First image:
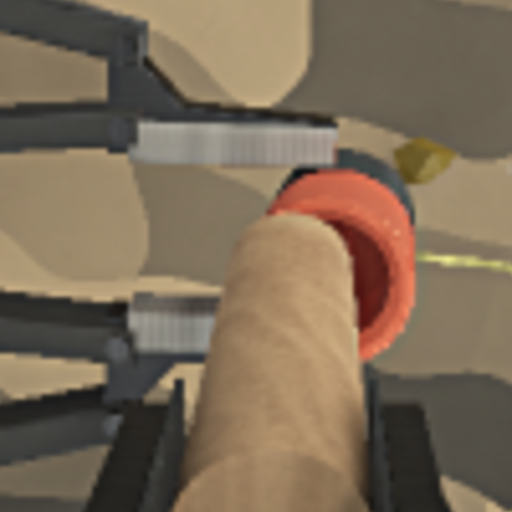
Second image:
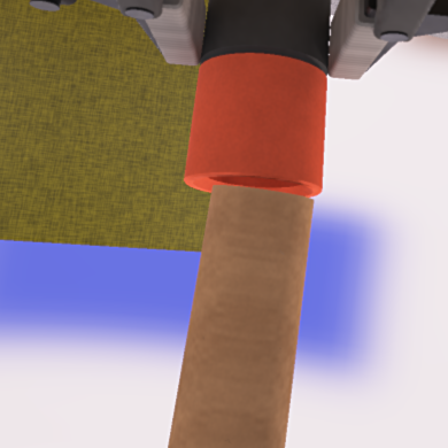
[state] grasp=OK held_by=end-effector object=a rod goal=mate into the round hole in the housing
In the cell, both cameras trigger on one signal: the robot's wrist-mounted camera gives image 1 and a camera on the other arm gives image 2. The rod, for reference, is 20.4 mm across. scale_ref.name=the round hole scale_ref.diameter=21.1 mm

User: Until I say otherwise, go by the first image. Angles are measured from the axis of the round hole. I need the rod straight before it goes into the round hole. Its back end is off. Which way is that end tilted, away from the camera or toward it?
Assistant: Away from the camera.
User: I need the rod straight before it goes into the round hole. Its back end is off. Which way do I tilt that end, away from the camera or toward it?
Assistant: Toward the camera.
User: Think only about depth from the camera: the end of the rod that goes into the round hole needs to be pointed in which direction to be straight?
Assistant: Away from the camera
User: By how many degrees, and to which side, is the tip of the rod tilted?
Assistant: 6° to the left
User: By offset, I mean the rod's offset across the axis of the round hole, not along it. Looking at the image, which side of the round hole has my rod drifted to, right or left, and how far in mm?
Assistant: Left, 6.4 mm
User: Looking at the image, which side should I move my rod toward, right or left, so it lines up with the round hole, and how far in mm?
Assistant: Right, 6.4 mm
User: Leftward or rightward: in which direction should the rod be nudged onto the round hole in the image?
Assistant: Rightward
